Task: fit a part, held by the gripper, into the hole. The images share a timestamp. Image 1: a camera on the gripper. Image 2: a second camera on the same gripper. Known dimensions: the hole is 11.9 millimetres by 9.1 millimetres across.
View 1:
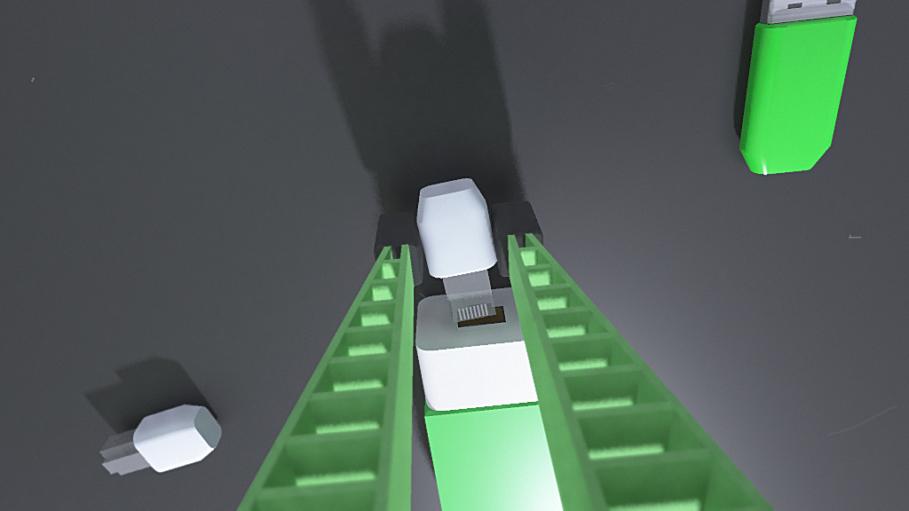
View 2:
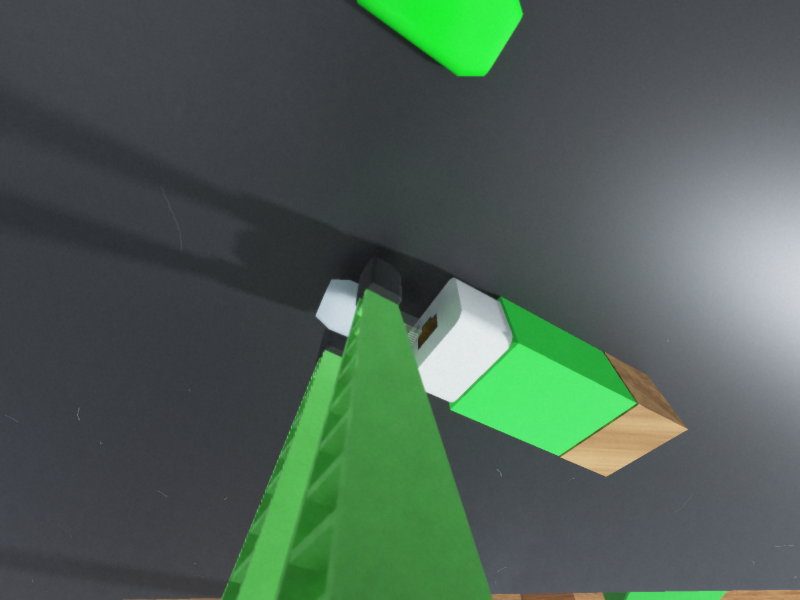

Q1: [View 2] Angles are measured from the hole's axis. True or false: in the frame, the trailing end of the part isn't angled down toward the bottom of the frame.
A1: False
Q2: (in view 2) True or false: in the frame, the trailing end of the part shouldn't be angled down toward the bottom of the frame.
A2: True
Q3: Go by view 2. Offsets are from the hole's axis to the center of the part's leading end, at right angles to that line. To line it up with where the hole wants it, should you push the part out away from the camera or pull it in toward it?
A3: Push out
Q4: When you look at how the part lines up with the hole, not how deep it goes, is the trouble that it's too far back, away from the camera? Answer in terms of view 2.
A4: No
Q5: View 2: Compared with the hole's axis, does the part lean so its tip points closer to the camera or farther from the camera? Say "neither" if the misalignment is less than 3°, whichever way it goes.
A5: closer
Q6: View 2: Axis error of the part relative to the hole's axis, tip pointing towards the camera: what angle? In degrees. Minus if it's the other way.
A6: 5.4
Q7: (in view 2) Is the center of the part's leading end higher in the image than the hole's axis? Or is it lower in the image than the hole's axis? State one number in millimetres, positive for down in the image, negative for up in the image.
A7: 3.6
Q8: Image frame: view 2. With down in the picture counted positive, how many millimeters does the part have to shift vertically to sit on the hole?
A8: -3.6 mm
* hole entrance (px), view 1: (481, 316)
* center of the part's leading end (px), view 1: (473, 312)
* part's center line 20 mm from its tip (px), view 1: (459, 246)
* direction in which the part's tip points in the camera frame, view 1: [0.20, 0.89, 0.41]
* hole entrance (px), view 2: (427, 331)
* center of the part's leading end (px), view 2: (415, 337)
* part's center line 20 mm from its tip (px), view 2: (365, 315)
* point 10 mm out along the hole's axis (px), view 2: (404, 320)
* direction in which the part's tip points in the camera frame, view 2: [0.90, 0.40, 0.15]
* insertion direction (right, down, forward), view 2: [0.87, 0.43, 0.25]
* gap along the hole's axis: 4.0 mm
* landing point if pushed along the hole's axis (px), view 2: (425, 341)
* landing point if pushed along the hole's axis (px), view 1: (475, 325)
